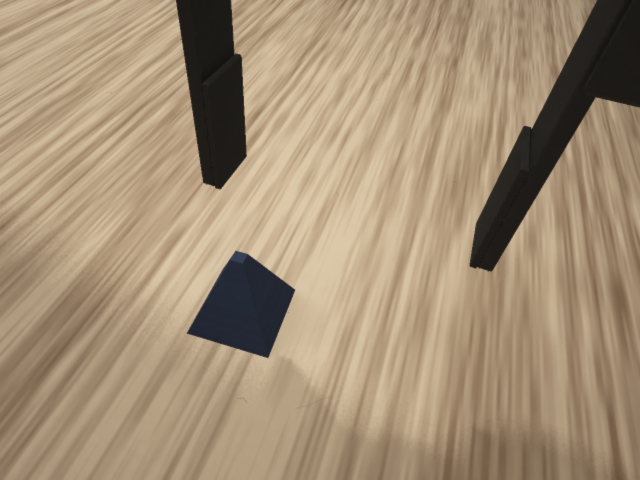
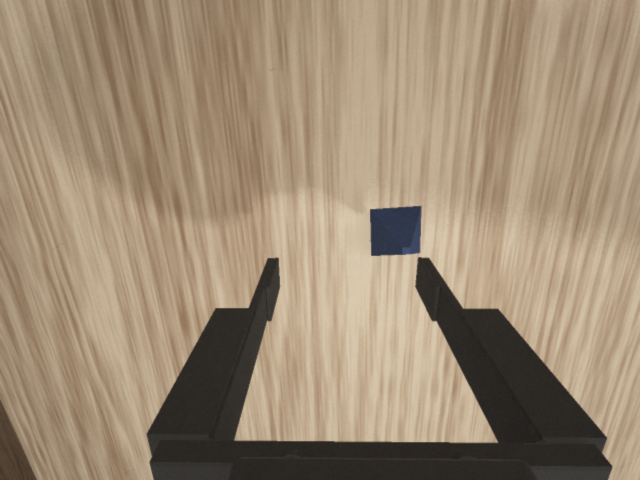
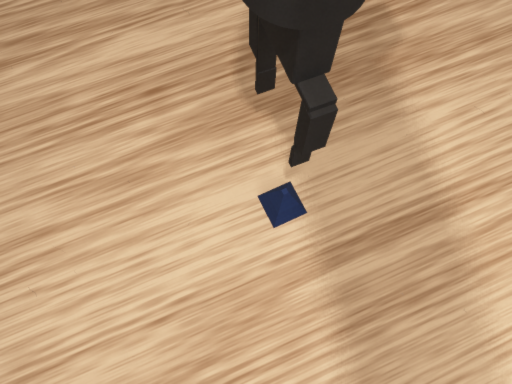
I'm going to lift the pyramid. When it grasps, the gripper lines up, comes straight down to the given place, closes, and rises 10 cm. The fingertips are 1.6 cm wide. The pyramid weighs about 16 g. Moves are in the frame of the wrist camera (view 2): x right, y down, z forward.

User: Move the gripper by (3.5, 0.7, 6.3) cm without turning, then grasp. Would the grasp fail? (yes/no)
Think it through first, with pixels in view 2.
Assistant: Open fingertips: (343, 274) and (444, 274)
Their height above the table: 2.9 cm
Way in: clear.
Between the pads: nothing. They close 0.6 cm to the side of it.
Answer: yes

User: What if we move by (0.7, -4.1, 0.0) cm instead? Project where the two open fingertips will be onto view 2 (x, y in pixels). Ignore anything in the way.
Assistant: (295, 186) and (431, 186)

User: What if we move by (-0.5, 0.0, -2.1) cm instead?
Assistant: (261, 276) and (417, 276)

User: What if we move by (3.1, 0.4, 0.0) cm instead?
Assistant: (342, 281) and (479, 281)

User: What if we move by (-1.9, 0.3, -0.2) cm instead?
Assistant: (239, 278) and (377, 278)

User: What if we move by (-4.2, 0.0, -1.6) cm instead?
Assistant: (180, 275) and (329, 275)

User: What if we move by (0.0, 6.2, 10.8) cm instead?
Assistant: (295, 338) and (379, 338)

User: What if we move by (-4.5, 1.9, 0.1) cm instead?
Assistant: (188, 310) and (323, 310)

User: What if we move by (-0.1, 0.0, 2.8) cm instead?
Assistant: (283, 267) and (400, 267)
